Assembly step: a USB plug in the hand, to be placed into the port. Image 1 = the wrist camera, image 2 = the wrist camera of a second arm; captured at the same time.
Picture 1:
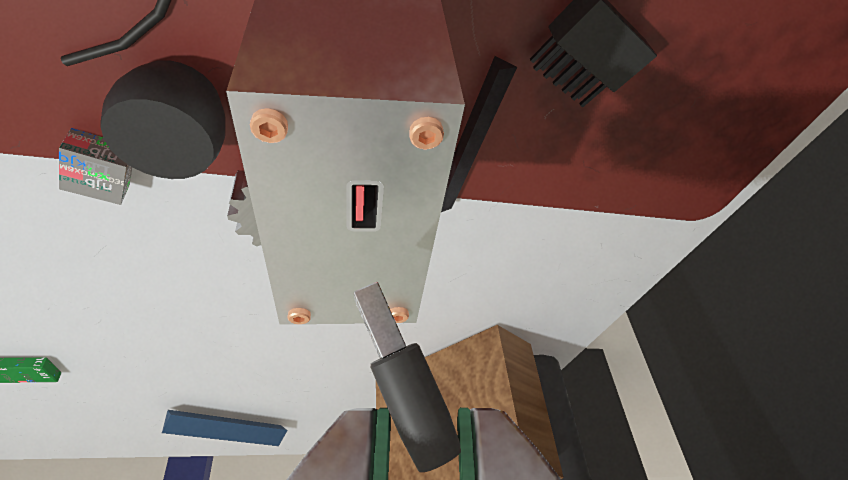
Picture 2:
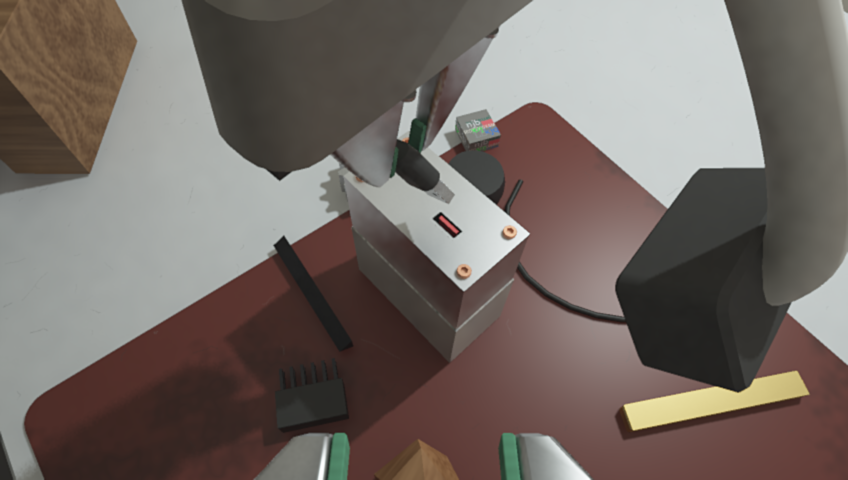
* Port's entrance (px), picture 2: (447, 224)
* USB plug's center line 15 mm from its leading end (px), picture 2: (419, 173)
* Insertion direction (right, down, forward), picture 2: [-0.02, 0.49, 0.87]
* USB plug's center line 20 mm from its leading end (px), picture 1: (411, 396)

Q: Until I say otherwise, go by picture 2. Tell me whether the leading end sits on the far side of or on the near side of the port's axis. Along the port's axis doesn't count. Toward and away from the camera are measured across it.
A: Far side

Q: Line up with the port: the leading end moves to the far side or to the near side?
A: Near side
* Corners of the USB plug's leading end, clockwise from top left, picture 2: (434, 185), (455, 194), (449, 204), (427, 195)
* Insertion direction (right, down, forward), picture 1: [-0.08, -0.78, 0.63]
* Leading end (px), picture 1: (365, 290)
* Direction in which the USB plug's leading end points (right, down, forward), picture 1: [-0.42, -0.89, 0.16]
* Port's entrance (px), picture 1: (364, 207)
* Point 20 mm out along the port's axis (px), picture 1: (364, 295)
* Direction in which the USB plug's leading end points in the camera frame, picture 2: [0.54, 0.42, 0.73]
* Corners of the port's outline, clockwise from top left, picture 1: (351, 183), (378, 184), (375, 228), (351, 228)
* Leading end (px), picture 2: (441, 194)
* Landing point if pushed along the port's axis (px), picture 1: (364, 221)

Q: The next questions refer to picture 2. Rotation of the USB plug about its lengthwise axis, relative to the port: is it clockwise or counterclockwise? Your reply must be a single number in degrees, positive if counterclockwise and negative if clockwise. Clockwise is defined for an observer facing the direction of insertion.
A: 7
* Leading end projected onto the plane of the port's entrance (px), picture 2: (439, 218)
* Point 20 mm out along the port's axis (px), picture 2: (450, 196)
